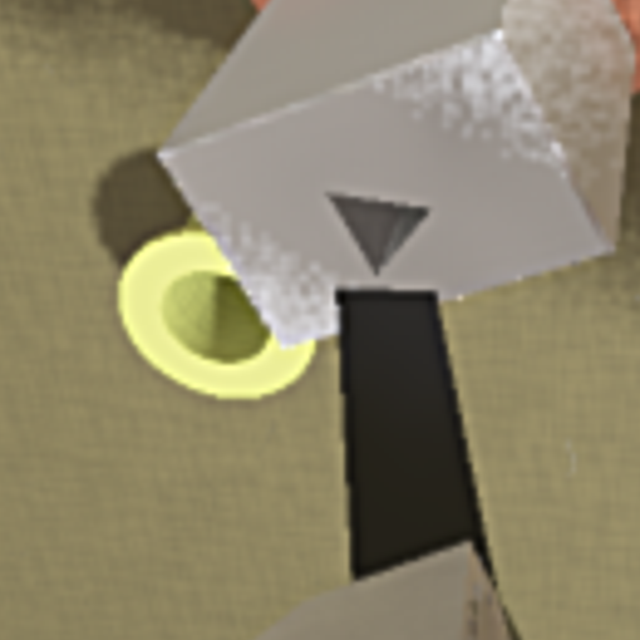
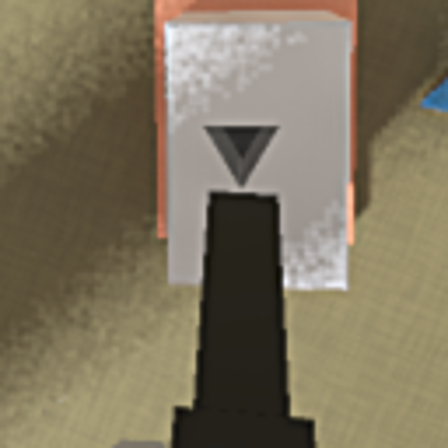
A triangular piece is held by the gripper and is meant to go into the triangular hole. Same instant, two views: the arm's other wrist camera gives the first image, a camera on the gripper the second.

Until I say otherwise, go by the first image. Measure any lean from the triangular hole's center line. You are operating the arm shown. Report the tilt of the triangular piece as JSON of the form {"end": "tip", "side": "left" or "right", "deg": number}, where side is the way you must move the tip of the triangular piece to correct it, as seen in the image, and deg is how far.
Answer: {"end": "tip", "side": "right", "deg": 14}
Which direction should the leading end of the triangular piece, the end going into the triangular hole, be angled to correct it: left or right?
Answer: right
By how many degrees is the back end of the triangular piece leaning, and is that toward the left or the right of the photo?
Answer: 14°, toward the right.
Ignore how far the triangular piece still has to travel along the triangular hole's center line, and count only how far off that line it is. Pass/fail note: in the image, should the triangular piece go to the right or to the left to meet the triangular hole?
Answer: To the left
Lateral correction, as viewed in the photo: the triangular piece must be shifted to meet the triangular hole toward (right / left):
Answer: Left
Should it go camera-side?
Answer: No.
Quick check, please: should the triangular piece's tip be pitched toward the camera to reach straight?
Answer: Yes
